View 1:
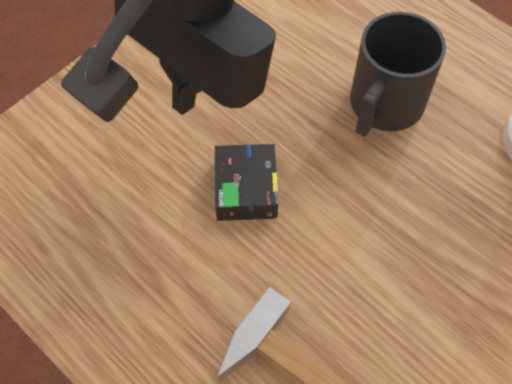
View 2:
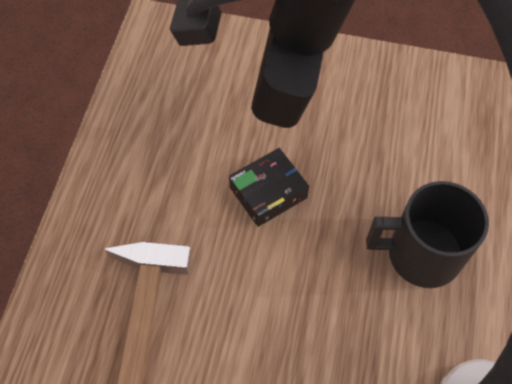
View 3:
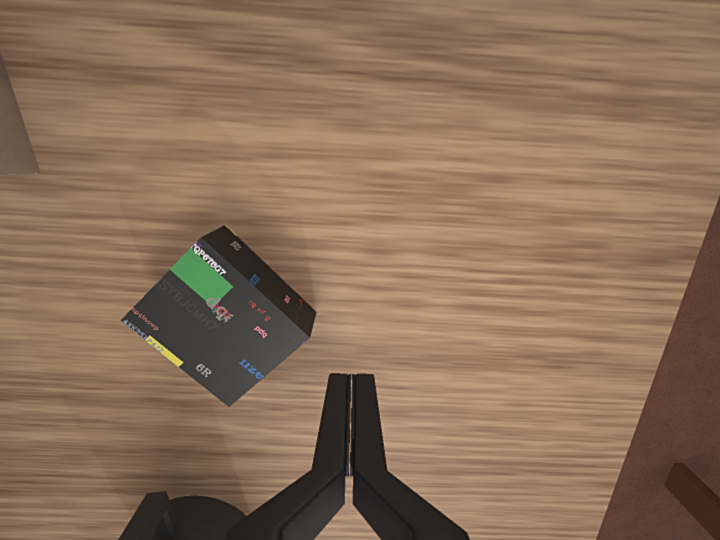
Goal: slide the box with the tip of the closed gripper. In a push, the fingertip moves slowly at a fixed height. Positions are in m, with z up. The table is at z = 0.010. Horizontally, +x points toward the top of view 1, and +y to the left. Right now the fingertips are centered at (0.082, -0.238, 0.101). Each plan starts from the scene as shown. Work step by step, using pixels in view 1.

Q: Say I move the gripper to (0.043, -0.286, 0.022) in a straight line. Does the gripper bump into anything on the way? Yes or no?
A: Path of the gripper's tip: (183, 107) to (237, 186)
Height above the table: 0.091 m to 0.012 m
After 0.076 m, a finger hits the box at (230, 164).
Answer: Yes

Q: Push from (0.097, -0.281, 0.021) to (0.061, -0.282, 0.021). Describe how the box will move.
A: Center of mass: (245, 182)
Path: (232, 141) to (233, 171)
Looking along the push, its line passes 0.012 m right of the center of mass.
Pushing on the right turns it counterclockwise.
Answer: It slides, and turns counterclockwise by about 15° (seen from above).

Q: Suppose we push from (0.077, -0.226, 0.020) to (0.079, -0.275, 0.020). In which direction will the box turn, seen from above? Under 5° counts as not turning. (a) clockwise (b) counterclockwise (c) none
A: Center of mass: (245, 182)
Path: (177, 158) to (226, 156)
Looking along the push, its line passes 0.032 m left of the center of mass.
Pushing on the left turns it clockwise.
Answer: a

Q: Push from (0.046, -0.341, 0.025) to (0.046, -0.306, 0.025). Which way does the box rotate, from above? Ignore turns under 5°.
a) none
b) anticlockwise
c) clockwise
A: Center of mass: (245, 182)
Path: (293, 183) to (257, 182)
The line of the push goes through the center of mass.
That leaves almost no lever to turn it.
Answer: a

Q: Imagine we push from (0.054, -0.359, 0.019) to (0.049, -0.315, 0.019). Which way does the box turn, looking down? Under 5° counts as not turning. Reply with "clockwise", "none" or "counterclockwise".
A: Center of mass: (245, 182)
Path: (311, 179) to (266, 183)
The line of the push goes through the center of mass.
That leaves almost no lever to turn it.
Answer: none
